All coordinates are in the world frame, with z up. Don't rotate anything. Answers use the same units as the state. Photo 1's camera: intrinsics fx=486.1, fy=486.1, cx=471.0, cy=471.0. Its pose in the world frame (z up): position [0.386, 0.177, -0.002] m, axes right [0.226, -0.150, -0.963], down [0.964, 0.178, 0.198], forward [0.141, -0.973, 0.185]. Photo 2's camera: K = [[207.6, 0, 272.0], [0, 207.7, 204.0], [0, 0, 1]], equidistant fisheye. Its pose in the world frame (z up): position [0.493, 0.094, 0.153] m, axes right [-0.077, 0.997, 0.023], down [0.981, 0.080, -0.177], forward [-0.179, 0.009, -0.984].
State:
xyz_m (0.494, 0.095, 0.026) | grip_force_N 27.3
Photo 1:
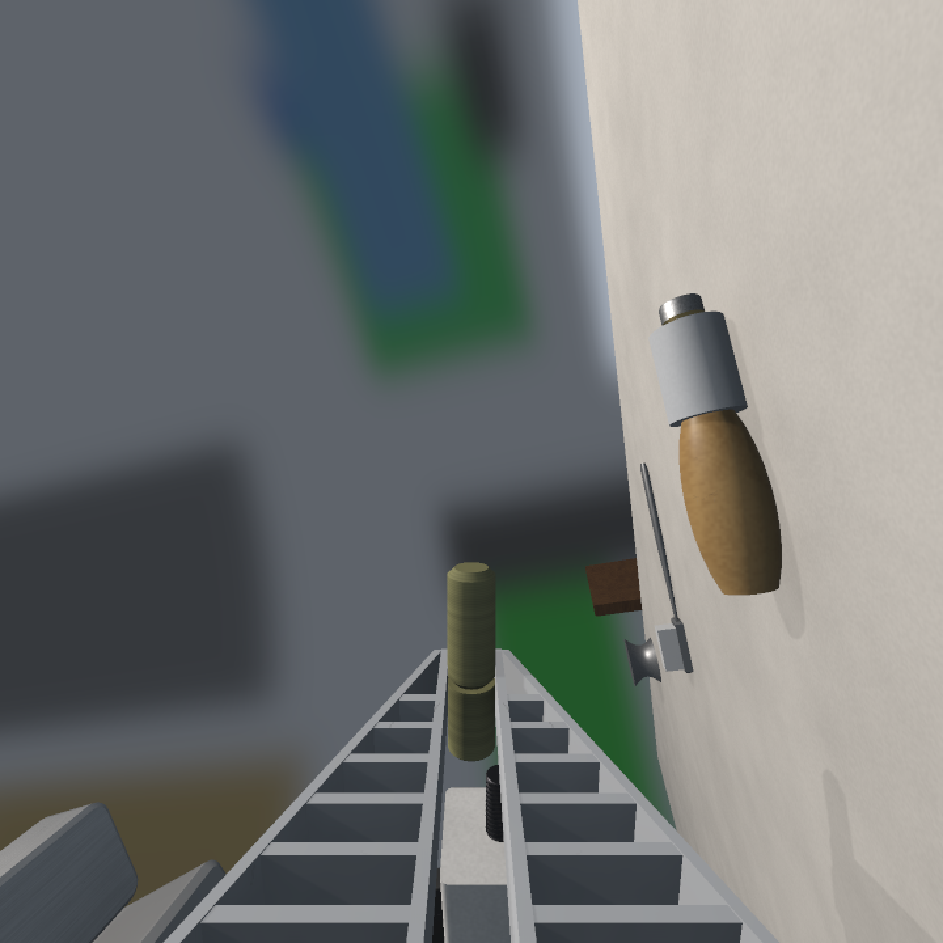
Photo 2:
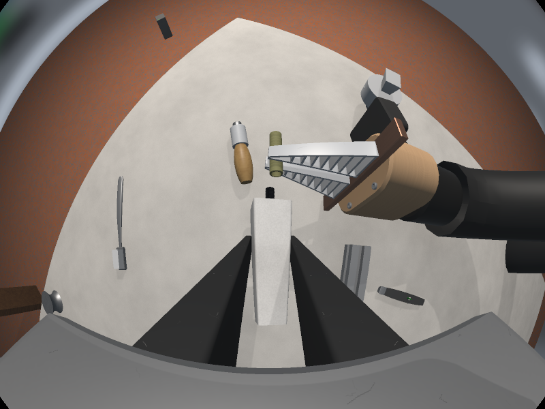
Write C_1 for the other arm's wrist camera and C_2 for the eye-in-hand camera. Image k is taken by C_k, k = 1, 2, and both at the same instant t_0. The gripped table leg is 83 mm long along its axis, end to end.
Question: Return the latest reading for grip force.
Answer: 27.3 N
